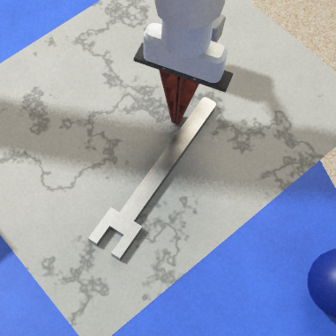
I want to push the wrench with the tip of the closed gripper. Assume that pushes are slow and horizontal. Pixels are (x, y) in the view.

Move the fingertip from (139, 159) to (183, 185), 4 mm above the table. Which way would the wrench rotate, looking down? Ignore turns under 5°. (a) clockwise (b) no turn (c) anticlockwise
a
